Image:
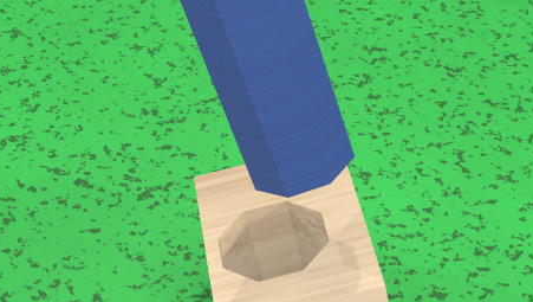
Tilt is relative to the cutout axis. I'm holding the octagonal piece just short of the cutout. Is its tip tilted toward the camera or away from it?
Toward the camera.

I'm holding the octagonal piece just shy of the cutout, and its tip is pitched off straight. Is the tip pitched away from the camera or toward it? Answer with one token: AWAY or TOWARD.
TOWARD

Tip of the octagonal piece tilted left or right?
Right

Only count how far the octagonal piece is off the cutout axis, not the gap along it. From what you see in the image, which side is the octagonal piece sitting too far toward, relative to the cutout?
The right

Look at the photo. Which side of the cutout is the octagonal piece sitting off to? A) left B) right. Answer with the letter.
B
